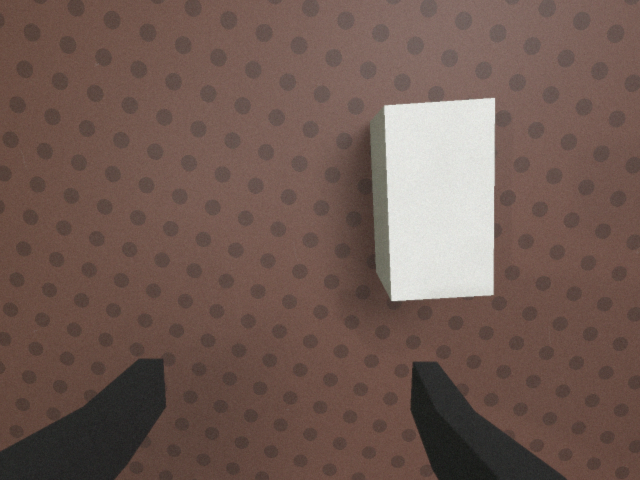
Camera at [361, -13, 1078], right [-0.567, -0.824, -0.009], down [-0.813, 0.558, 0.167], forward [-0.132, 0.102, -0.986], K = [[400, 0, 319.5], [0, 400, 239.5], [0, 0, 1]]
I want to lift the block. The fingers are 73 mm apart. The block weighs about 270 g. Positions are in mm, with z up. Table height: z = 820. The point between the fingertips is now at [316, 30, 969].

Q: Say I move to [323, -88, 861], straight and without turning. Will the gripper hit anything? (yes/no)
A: yes

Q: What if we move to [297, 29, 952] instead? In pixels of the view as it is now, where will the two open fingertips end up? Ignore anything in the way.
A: [219, 397] and [431, 400]

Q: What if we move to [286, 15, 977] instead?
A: [263, 452] and [523, 455]

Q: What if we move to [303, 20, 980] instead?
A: [206, 423] and [478, 426]

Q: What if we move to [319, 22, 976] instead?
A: [171, 371] and [437, 374]
